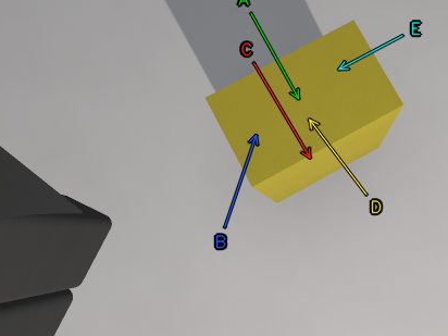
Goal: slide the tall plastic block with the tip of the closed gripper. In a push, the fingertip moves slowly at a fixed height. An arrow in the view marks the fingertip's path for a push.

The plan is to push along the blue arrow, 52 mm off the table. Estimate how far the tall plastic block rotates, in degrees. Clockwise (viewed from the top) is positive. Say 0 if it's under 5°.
24
